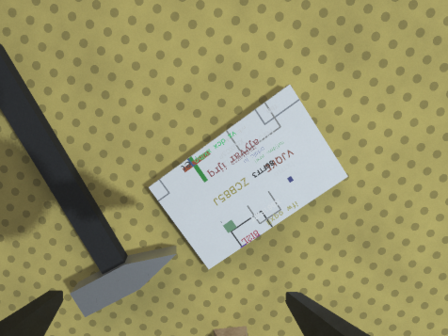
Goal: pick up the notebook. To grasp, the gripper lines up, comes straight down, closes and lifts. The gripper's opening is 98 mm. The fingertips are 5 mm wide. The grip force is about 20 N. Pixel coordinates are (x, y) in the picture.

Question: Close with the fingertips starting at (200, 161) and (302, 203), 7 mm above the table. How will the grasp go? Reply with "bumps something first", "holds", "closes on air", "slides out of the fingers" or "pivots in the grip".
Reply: bumps something first
